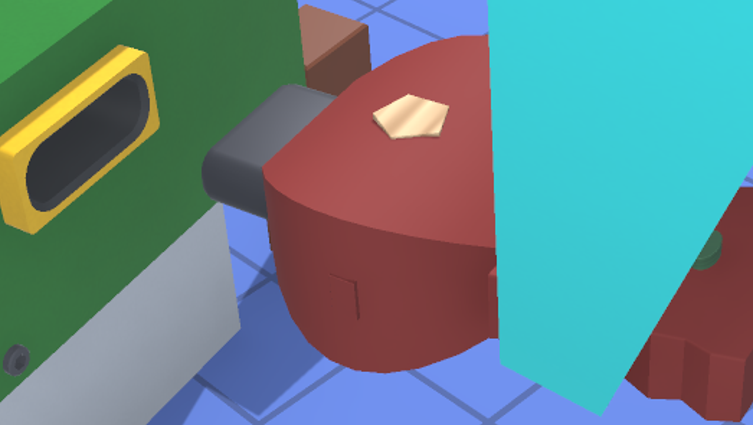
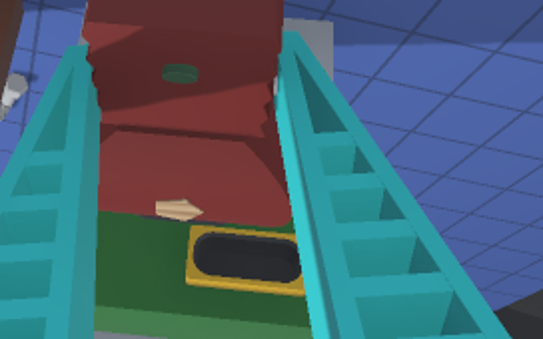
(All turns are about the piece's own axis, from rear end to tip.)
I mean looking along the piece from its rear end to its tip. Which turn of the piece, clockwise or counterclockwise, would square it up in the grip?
counterclockwise
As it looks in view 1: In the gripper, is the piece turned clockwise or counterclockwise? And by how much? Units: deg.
8.9 degrees clockwise
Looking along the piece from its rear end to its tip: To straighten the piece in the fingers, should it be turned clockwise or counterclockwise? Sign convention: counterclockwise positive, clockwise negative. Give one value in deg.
8.9
